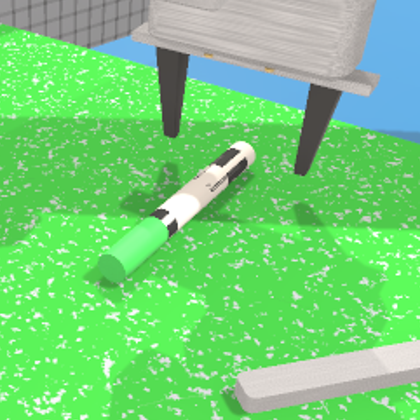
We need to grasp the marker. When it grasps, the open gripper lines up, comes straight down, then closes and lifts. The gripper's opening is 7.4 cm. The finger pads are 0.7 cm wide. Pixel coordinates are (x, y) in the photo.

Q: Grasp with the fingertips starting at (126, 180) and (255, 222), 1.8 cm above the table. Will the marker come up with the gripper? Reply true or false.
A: false
